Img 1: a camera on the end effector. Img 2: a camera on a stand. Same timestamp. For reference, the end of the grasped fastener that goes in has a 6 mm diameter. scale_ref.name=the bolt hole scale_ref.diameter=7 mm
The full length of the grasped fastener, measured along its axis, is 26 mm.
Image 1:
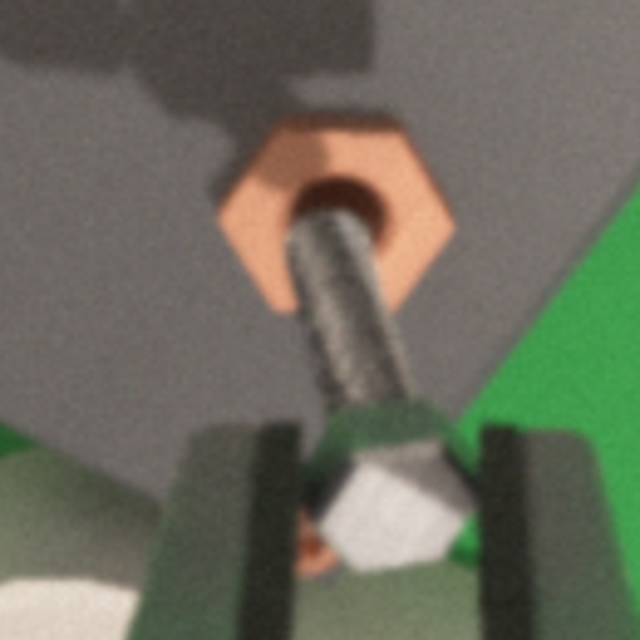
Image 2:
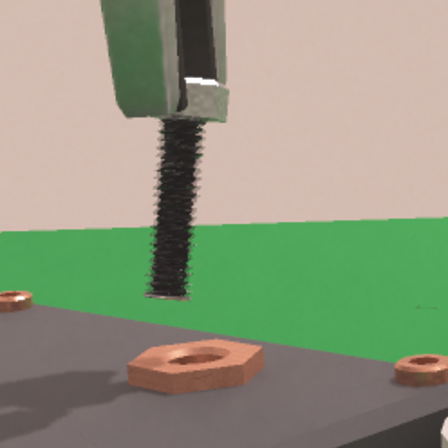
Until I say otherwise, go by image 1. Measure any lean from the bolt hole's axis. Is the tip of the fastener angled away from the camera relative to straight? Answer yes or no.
no
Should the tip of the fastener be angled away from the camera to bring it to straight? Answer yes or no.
yes
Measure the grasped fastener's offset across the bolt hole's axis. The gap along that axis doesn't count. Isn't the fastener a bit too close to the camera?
Yes
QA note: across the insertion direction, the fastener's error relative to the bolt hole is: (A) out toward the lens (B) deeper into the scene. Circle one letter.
A
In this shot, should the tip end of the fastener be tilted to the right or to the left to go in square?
It should be tilted to the right.
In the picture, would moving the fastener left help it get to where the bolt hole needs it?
No
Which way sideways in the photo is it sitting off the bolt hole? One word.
left
